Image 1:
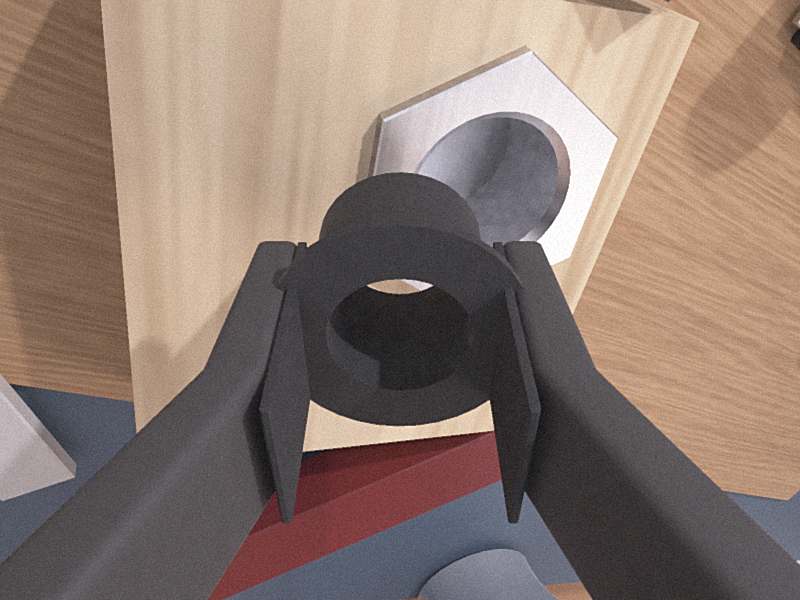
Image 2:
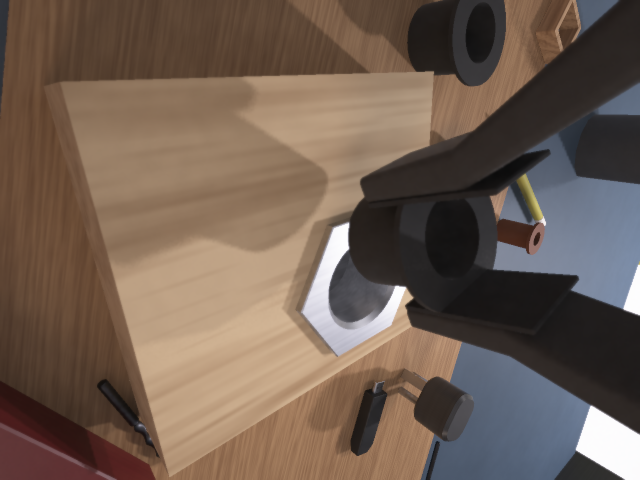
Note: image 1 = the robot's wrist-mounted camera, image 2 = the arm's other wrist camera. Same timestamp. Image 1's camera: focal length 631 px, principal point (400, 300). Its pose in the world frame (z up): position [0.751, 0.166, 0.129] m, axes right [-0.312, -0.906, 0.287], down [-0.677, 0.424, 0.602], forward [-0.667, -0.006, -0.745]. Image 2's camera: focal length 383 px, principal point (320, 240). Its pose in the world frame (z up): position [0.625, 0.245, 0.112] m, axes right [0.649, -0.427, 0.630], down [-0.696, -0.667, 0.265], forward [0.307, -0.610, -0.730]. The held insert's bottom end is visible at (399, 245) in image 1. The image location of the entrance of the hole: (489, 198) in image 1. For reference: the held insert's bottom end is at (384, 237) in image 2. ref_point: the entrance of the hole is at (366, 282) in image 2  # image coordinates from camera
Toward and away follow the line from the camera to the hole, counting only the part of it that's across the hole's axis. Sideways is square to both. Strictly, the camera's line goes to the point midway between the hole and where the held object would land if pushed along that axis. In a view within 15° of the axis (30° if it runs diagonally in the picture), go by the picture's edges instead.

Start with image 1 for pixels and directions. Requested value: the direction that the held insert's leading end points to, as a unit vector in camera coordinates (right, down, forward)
[0.00, -0.62, 0.79]
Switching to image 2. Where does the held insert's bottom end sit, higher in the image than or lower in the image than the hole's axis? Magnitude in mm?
17.2 mm higher
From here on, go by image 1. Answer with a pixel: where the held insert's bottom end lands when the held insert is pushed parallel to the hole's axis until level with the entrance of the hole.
(382, 213)
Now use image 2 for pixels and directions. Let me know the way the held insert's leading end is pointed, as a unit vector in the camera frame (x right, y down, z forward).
[-0.56, 0.00, 0.83]
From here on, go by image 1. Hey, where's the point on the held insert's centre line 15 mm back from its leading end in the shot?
(399, 293)
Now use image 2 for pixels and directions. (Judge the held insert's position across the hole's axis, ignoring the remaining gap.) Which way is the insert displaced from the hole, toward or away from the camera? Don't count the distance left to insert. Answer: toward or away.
toward
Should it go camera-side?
No.
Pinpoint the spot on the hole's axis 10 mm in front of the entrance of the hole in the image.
(386, 292)
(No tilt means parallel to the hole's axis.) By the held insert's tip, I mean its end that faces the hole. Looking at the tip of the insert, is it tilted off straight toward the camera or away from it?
Away
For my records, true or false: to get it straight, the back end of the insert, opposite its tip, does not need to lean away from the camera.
False
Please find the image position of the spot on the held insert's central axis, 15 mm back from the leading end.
(420, 237)
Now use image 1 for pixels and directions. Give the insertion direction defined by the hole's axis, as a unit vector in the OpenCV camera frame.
[-0.29, -0.60, 0.75]
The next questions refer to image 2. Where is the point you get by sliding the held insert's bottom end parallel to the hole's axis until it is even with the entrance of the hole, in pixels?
(357, 228)
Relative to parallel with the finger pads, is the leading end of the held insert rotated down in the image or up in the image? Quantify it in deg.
0 deg
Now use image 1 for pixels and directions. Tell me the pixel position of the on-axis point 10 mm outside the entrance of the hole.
(508, 222)
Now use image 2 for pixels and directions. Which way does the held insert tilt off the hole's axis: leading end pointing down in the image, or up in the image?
Down
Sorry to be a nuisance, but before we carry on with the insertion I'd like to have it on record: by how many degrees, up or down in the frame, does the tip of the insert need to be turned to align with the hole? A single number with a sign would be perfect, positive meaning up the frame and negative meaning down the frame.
+13°
